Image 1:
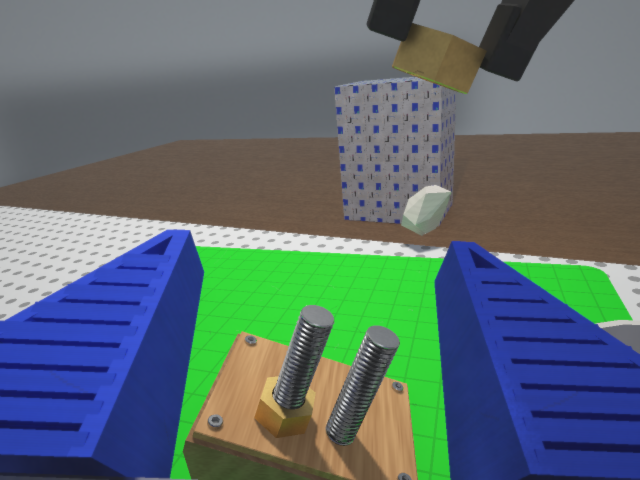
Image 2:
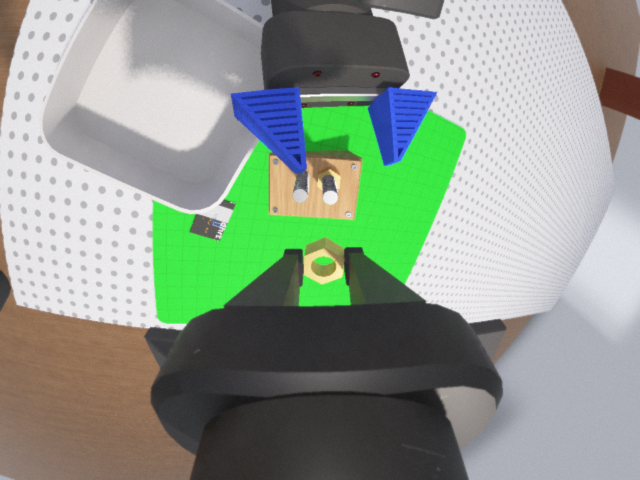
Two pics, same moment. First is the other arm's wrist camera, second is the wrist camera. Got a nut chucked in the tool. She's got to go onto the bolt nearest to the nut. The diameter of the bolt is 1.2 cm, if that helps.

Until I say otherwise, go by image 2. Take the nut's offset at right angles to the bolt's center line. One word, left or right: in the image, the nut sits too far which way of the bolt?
left

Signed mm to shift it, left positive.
-6.1 mm

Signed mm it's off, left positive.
6.1 mm
